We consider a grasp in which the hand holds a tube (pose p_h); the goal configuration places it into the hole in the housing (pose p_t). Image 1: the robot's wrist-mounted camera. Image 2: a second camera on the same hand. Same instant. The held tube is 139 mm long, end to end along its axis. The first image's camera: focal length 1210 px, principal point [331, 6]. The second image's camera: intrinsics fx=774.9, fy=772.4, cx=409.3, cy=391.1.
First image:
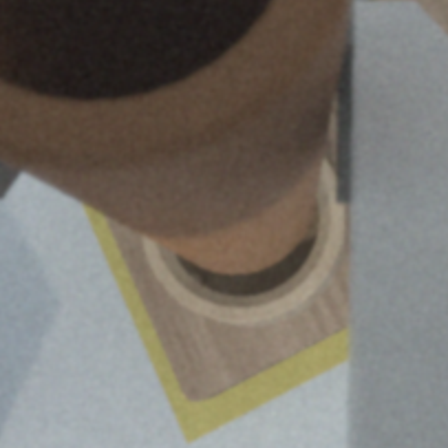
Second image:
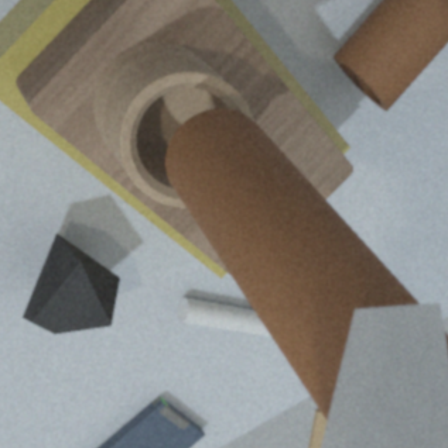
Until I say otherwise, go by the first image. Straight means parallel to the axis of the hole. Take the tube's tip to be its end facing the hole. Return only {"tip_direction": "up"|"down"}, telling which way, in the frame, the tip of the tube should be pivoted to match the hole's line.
{"tip_direction": "down"}

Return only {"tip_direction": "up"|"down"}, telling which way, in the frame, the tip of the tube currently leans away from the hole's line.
{"tip_direction": "up"}

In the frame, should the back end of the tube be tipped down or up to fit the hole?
up

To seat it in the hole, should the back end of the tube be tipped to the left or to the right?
left

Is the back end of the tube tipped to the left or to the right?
right

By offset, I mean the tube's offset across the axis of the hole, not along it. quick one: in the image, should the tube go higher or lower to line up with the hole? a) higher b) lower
b

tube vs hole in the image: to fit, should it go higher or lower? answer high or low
low
